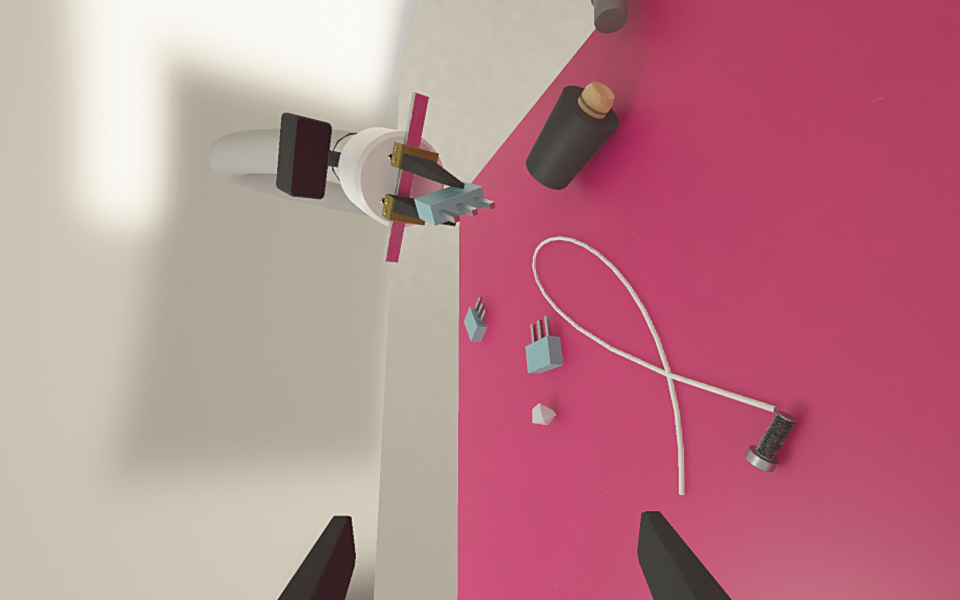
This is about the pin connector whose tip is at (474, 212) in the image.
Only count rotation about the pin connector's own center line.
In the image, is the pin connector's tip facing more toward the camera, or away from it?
Toward
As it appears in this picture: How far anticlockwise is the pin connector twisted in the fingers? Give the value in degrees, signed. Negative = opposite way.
28
